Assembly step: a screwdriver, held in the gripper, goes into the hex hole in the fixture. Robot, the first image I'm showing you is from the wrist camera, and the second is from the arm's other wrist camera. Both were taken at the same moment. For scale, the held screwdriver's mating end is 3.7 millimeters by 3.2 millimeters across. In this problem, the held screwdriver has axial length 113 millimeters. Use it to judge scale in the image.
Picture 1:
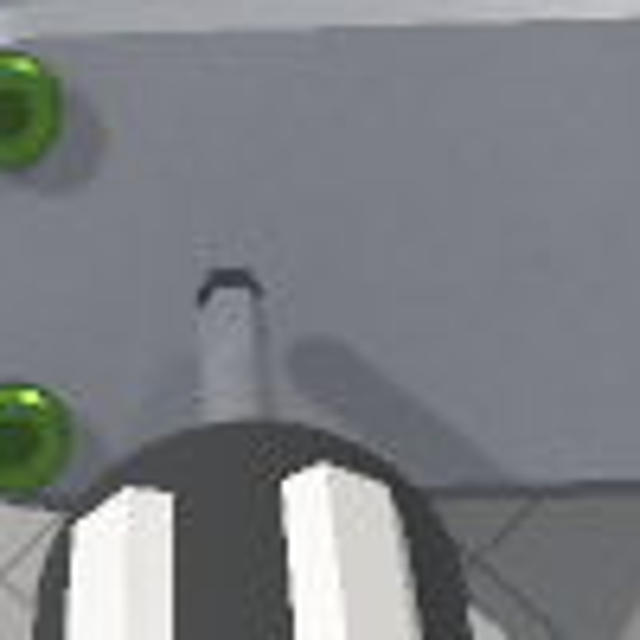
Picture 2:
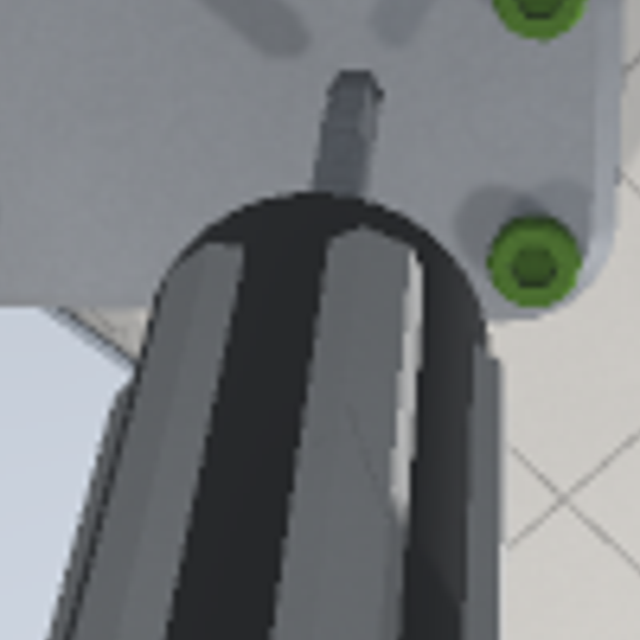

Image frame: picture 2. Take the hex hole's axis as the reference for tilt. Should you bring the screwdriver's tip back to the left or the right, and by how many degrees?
The right, 2°

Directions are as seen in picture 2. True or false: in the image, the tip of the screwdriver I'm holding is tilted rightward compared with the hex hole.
False

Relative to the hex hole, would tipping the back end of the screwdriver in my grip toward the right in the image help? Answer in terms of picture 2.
No
